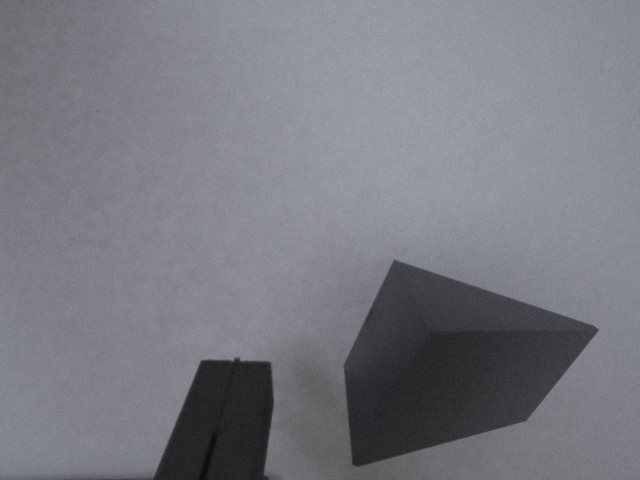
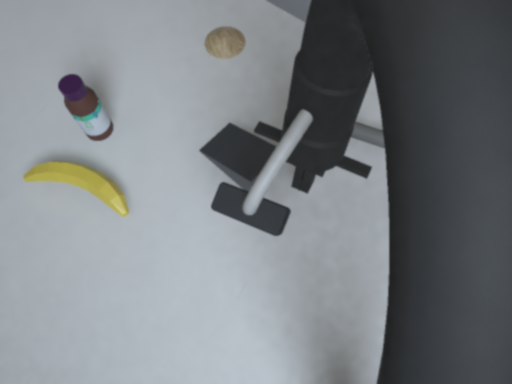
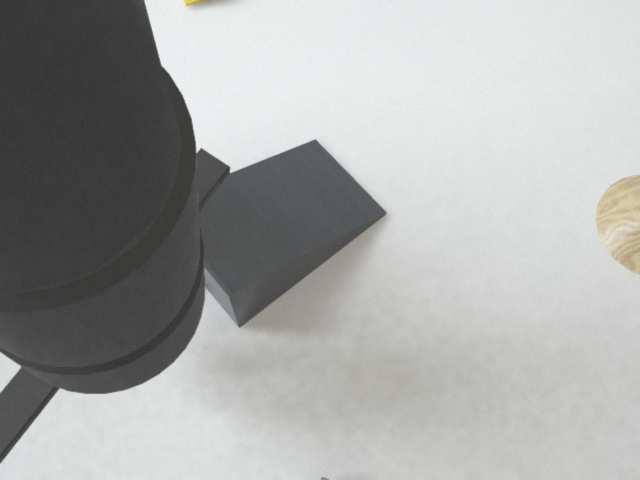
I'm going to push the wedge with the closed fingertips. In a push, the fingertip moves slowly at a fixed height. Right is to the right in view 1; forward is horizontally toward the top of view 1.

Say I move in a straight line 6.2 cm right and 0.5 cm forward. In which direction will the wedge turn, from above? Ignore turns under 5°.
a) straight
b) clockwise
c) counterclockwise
b
